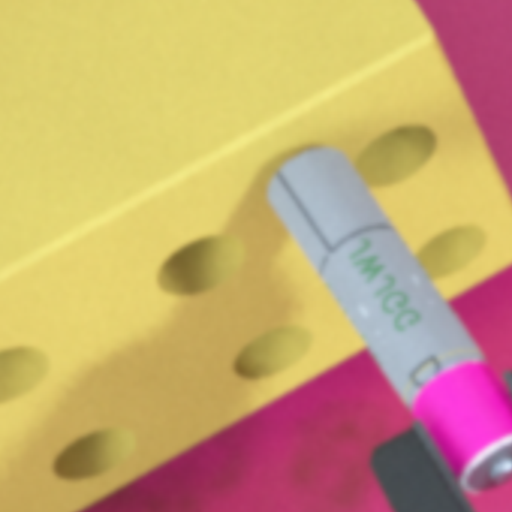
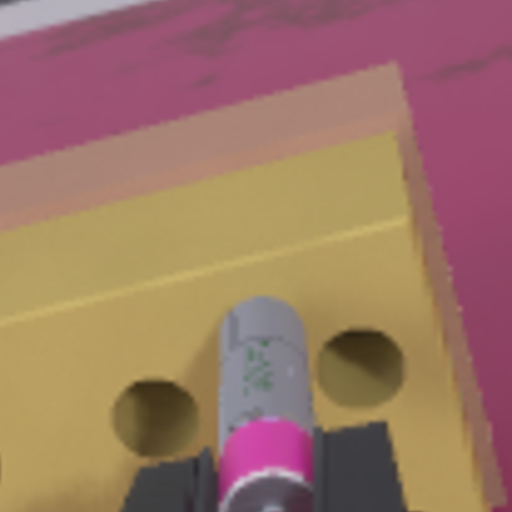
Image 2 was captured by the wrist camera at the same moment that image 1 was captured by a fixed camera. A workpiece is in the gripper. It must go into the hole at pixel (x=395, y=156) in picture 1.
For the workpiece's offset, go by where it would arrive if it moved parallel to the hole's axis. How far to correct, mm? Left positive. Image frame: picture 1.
-10 mm
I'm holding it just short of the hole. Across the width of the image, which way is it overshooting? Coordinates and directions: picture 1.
To the left.
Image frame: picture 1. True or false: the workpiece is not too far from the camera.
True
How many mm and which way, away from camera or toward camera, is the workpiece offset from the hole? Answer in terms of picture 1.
9 mm toward the camera.
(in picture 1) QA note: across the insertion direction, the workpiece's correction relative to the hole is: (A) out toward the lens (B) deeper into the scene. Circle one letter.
B
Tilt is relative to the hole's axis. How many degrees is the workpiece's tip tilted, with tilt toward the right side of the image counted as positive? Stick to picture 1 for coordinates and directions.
-3°
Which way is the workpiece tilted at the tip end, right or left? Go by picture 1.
Left
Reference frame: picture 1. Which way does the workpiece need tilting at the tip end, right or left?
Right
